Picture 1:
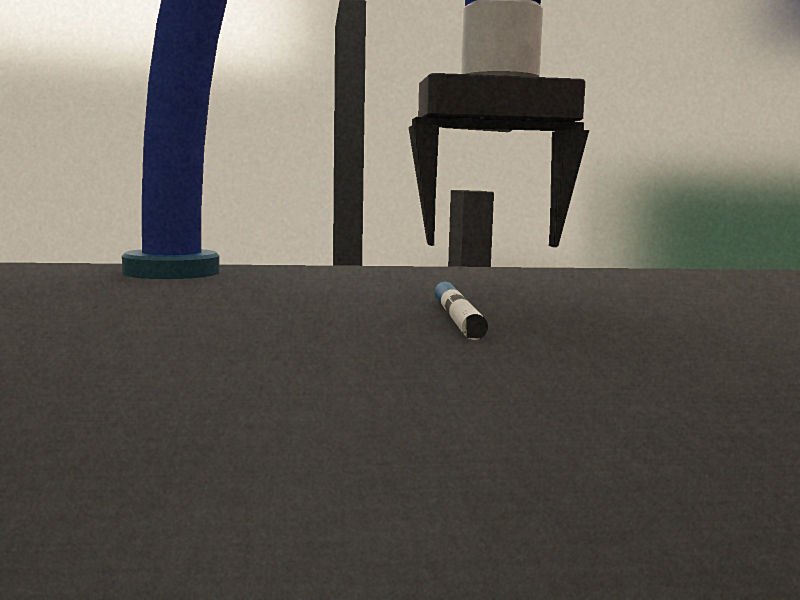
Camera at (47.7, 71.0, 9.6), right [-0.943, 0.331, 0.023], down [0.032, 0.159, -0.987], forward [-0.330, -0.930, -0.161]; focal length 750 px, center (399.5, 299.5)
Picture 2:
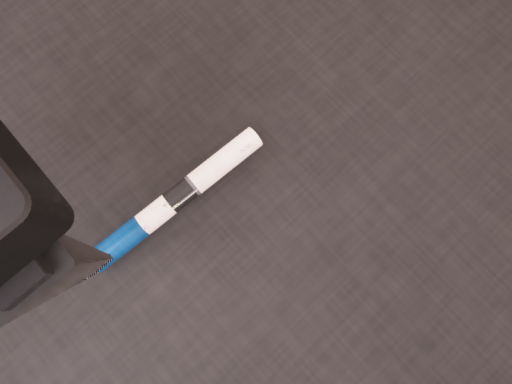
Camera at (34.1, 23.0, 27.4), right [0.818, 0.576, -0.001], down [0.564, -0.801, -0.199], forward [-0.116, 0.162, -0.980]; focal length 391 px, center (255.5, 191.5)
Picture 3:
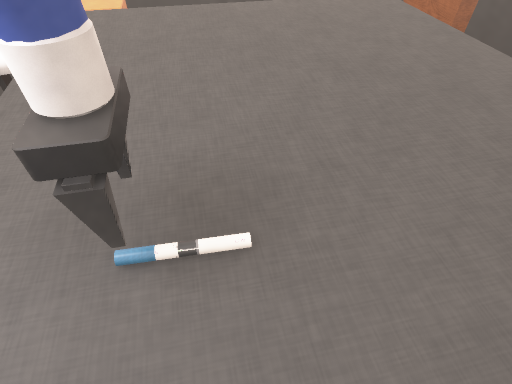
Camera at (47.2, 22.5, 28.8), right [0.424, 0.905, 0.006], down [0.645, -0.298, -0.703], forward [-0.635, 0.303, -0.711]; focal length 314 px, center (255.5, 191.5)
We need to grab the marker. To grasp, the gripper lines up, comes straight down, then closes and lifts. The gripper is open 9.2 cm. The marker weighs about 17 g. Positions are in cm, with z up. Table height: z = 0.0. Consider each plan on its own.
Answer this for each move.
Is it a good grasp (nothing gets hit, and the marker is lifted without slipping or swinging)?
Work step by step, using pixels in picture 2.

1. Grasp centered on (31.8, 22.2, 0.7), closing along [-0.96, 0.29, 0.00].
Open fingertips: (181, 207) and (263, 317)
Their height above the table: 0.7 cm
Way in: a finger hits the marker at (170, 206).
Answer: No

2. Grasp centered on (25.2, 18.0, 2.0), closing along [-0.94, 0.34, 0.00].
Open fingertips: (61, 197) and (135, 316)
Their height above the table: 2.0 cm
Way in: clear.
Between the pads: nothing. They close 0.4 cm short of it.
Answer: No
